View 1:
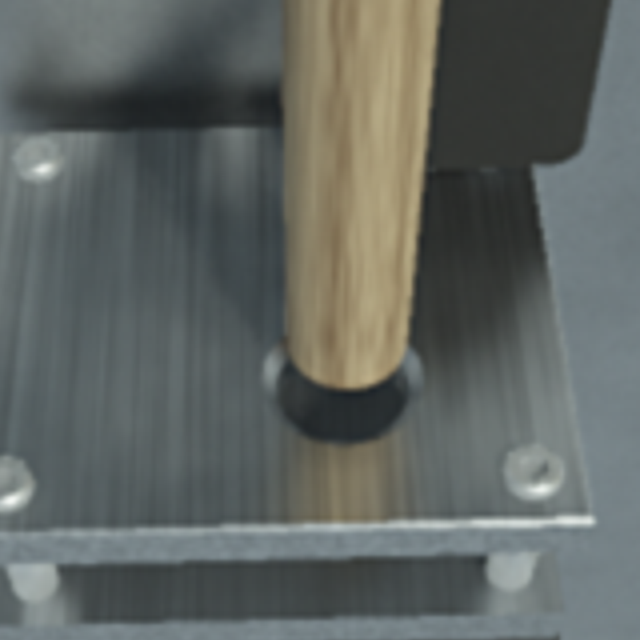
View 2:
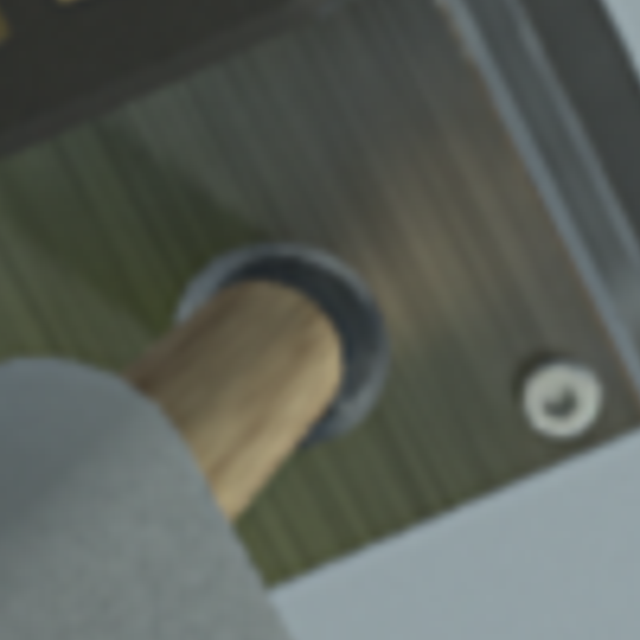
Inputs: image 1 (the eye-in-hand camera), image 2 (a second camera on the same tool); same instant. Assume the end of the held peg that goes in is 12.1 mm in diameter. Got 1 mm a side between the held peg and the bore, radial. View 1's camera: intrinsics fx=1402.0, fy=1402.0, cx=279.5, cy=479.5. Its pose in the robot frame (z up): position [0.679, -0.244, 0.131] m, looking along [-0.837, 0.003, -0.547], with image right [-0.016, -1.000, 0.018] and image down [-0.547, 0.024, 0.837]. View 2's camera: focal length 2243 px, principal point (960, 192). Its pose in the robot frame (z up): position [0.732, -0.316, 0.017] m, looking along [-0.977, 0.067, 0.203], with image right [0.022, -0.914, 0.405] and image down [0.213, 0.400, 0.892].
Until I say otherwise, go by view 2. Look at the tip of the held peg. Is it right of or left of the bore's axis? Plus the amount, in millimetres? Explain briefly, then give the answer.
Leading end at (260, 358), bore at (282, 346)
Gap along the axis ≈ 5.7 mm
Pushed straight in, it lands at (281, 338)
Its miss has a component of 0.0 px right
Scale that way ≈ 12.82 px/mm
Offset = 0.0 / 12.82 = 0.0 mm
=> 0.0 mm
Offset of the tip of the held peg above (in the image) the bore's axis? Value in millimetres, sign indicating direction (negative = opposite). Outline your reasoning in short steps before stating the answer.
Leading end at (260, 358), bore at (282, 346)
Gap along the axis ≈ 5.7 mm
Pushed straight in, it lands at (281, 338)
Its miss has a component of 8.5 px up in the image
Scale that way ≈ 12.3 px/mm
Offset = 8.5 / 12.3 = 0.7 mm
=> 0.7
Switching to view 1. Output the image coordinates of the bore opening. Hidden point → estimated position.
(342, 379)
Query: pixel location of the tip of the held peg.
(346, 340)
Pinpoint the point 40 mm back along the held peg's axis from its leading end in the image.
(359, 14)
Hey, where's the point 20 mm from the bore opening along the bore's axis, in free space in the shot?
(347, 248)
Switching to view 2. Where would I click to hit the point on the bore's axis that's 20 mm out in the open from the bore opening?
(203, 426)
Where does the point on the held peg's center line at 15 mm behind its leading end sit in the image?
(200, 421)
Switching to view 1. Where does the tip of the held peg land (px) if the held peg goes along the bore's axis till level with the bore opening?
(345, 374)
